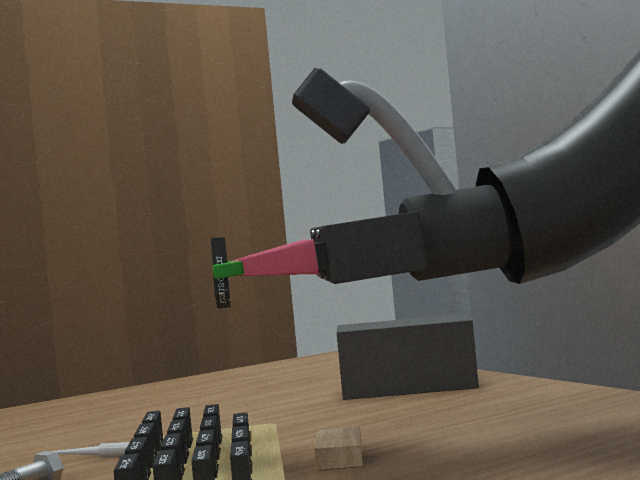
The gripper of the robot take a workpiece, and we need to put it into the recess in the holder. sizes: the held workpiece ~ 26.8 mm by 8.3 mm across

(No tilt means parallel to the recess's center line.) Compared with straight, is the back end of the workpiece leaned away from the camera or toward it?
Away from the camera
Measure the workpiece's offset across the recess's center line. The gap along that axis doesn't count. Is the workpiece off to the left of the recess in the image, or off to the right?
It's off to the left.
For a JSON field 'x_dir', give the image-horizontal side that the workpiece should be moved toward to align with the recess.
right
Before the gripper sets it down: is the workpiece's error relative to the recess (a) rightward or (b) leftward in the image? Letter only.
b
